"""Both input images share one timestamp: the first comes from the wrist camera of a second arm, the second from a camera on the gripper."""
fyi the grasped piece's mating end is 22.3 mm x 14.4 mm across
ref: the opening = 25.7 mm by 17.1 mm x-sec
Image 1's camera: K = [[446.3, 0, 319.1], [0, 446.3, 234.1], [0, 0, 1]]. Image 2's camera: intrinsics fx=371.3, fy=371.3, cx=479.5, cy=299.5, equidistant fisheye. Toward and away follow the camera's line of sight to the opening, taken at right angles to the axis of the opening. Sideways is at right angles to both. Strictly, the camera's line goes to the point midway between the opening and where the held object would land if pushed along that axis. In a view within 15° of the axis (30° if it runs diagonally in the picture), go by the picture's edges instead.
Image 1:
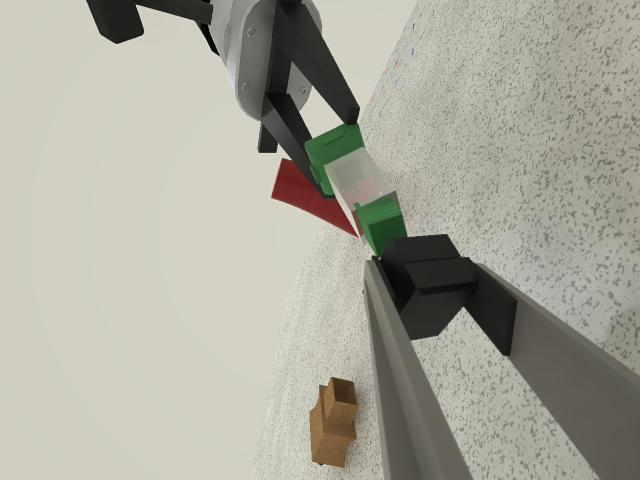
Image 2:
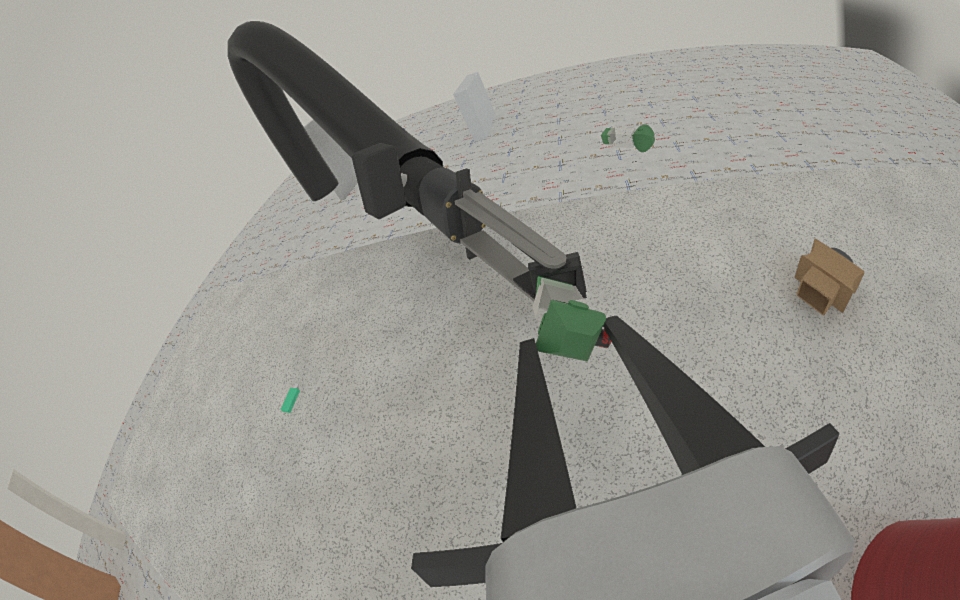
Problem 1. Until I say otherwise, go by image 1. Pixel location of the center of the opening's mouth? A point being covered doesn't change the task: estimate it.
[402, 263]
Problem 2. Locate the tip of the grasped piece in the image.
[389, 234]
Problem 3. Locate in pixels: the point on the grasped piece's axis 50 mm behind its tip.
[342, 163]
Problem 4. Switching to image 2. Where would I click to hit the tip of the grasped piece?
[551, 290]
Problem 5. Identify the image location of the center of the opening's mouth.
[559, 287]
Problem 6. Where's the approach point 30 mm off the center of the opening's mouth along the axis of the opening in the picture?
[563, 307]
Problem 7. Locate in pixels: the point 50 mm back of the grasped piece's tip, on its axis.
[568, 327]
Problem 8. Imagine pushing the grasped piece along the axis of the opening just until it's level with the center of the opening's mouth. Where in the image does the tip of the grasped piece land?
[550, 284]
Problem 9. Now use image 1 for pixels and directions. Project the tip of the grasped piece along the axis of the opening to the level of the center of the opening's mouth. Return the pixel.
[400, 255]
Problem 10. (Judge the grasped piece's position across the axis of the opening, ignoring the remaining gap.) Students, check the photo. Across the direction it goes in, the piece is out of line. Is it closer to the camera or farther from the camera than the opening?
Closer
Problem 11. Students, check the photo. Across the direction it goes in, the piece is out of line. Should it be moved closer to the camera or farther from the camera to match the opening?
Farther
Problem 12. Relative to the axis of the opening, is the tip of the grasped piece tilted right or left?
right
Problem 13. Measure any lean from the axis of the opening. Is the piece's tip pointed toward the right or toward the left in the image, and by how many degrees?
Toward the right, 4°
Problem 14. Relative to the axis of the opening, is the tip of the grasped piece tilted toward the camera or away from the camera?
toward
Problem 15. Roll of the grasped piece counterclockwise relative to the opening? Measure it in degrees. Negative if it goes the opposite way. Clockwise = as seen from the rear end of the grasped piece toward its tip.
-31
